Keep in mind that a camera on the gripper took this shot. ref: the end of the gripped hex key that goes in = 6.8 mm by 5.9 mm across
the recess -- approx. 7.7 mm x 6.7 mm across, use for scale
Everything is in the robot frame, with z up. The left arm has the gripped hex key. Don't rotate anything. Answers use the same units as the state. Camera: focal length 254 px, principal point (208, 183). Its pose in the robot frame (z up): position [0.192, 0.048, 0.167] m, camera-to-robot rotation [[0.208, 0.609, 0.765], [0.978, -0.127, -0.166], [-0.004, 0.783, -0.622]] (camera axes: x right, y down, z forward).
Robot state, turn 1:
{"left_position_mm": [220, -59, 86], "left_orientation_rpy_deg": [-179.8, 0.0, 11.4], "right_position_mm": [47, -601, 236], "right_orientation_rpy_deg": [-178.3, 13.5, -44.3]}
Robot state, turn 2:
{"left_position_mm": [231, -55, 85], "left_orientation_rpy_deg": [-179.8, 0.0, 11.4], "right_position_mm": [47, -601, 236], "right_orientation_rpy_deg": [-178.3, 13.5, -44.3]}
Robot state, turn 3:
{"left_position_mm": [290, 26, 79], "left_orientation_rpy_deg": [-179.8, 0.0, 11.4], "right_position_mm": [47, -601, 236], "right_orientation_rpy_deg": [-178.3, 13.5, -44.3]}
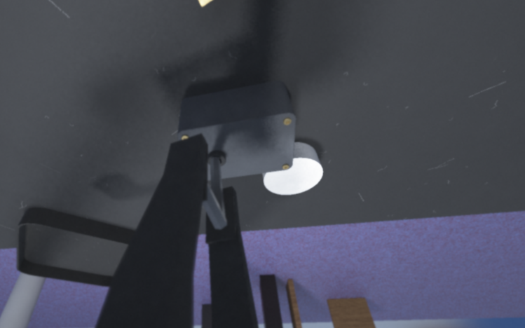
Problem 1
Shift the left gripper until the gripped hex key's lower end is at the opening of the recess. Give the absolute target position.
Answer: [293, 27, 77]
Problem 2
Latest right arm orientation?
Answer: [-178.3, 13.5, -44.3]
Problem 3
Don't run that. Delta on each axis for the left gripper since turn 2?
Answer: [59, 81, -6]
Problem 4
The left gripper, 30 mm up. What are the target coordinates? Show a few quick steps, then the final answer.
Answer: Now at [290, 26, 79]
Move by [0, 0, 30]
x: 290 + 0 = 290
y: 26 + 0 = 26
z: 79 + 30 = 109
Answer: [290, 26, 109]
